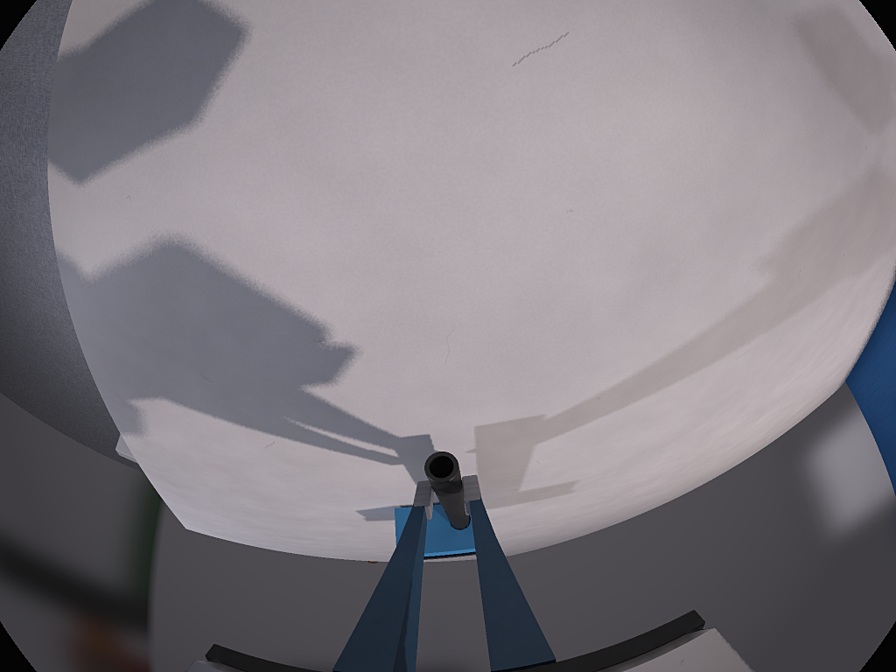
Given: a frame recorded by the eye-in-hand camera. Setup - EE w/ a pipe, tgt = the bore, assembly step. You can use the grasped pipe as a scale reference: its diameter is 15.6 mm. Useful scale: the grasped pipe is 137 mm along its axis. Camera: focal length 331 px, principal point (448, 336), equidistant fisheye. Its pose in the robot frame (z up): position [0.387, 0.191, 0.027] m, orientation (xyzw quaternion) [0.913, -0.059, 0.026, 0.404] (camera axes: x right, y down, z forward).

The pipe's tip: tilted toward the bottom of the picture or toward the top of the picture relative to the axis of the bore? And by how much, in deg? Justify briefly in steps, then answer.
Tip at (459, 519)
50 mm back along its center line: (455, 507)
If it were straight, that would be at (455, 507)
The difference has a component of 0.1 px toward the top of the picture
At about 1.37 px/mm, that's 0.1 / 1.37 = 0.1 mm
Its back end leans asin(0.1 / 50) = 0° that way
Final answer: 0°
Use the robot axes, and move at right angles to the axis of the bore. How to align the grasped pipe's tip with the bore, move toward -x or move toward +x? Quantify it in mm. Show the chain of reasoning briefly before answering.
Move to the right ≈ -0.1 mm, along [1.00, 0.00, 0.10]
Move toward the bottom of the picture ≈ -1.0 mm, along [-0.10, 0.00, 1.00]
x: -0.1 × 1.0 + -1.0 × -0.1 = 0.0 mm
Final answer: 0.0 mm
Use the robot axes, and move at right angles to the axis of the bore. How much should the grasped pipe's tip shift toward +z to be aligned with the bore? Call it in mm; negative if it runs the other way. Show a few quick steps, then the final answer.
Move to the right ≈ -0.1 mm, along [1.00, 0.00, 0.10]
Move toward the bottom of the picture ≈ -1.0 mm, along [-0.10, 0.00, 1.00]
z: -0.1 × 0.1 + -1.0 × 1.0 = -1.0 mm
Final answer: -1.0
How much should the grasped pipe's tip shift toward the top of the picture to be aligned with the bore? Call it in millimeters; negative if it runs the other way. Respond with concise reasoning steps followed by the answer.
Tip at (459, 519), bore at (459, 519)
Gap along the axis ≈ 1.9 mm
Pushed straight in, it lands at (459, 520)
Its miss has a component of 1.1 px toward the bottom of the picture
Scale that way ≈ 1.14 px/mm
Offset = 1.1 / 1.14 = 1.0 mm
Final answer: 1.0
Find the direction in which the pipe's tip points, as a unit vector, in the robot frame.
[0.00, -1.00, 0.00]
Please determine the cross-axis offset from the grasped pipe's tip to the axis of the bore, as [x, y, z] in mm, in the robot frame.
[0.0, 0.0, -1.0]
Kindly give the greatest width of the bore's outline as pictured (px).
21 px
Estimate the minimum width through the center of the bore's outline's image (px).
20 px
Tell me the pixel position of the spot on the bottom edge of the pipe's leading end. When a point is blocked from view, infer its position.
(459, 528)
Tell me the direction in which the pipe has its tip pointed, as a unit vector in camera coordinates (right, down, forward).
[0.09, 0.67, 0.74]
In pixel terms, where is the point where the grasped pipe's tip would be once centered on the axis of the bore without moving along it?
(459, 518)
